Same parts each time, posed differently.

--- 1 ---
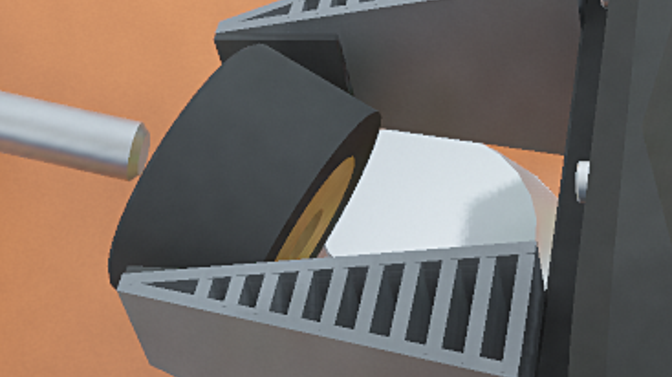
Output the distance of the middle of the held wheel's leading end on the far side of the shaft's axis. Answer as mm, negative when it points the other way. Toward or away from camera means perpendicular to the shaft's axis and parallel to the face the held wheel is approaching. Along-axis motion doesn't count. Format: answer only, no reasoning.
0.1

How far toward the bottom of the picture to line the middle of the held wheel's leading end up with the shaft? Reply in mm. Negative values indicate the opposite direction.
-0.1
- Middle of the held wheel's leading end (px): (188, 164)
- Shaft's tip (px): (144, 153)
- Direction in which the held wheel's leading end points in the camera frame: [-0.84, -0.49, 0.25]

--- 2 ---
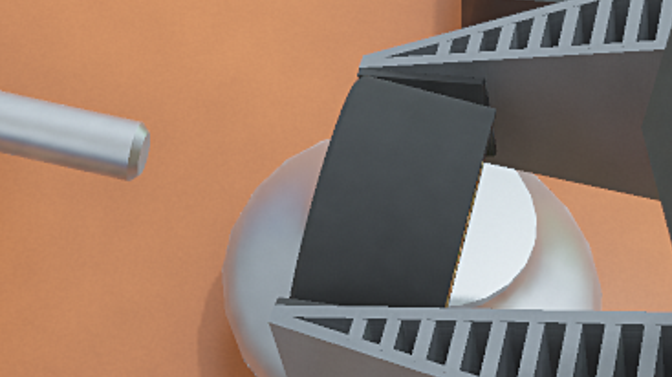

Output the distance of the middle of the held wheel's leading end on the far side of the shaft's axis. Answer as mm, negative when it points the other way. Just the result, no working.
2.1

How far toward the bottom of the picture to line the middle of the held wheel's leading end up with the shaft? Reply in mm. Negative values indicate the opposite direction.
-2.5
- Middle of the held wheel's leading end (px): (324, 211)
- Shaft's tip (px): (144, 153)
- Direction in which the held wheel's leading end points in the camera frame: [-0.96, -0.24, 0.17]

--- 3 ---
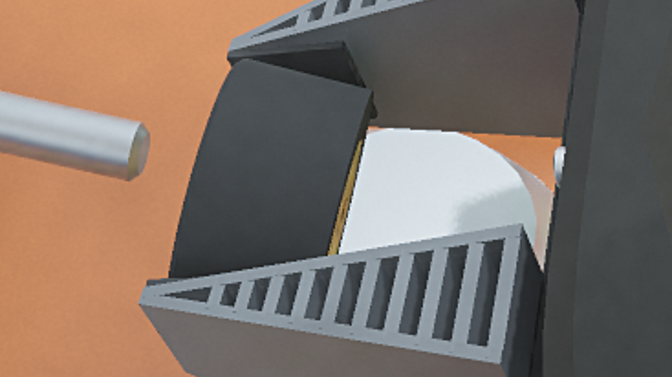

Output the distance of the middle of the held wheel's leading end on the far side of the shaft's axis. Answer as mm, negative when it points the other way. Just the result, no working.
3.4

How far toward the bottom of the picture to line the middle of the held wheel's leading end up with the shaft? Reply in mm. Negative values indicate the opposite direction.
-3.7
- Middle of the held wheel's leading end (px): (205, 193)
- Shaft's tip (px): (144, 153)
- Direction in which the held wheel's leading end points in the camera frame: [-0.96, -0.24, 0.12]
